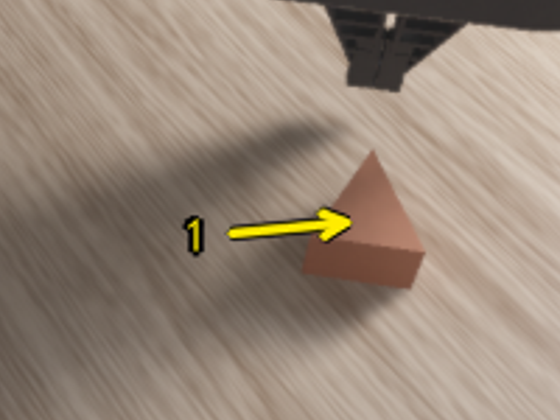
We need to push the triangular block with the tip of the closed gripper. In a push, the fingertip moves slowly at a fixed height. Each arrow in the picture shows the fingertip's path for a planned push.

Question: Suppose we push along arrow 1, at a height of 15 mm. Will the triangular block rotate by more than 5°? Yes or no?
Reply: Yes
